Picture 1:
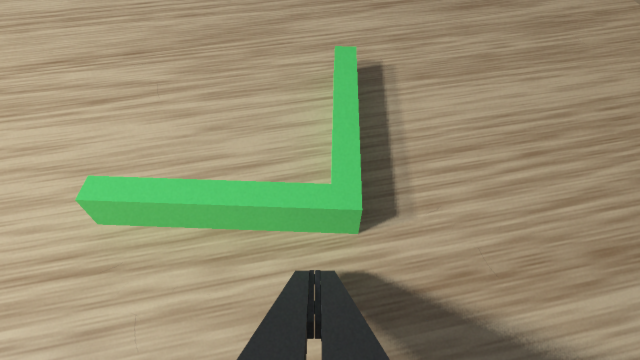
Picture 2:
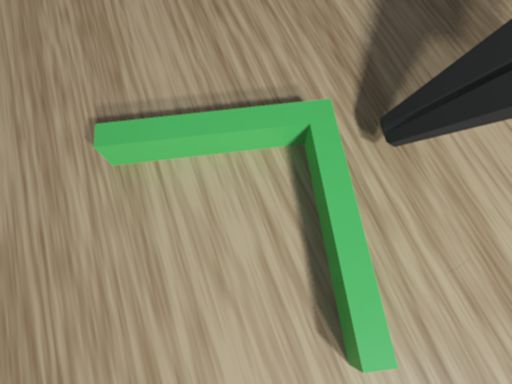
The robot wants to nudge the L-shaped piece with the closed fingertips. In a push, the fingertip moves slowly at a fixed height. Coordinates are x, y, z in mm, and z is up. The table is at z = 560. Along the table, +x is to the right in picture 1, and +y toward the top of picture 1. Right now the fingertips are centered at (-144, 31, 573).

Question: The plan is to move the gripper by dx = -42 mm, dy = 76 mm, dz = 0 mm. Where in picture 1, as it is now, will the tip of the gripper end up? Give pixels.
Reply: (241, 148)

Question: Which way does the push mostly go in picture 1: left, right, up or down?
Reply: up

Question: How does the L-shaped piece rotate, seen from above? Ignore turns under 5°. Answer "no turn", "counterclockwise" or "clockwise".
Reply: clockwise
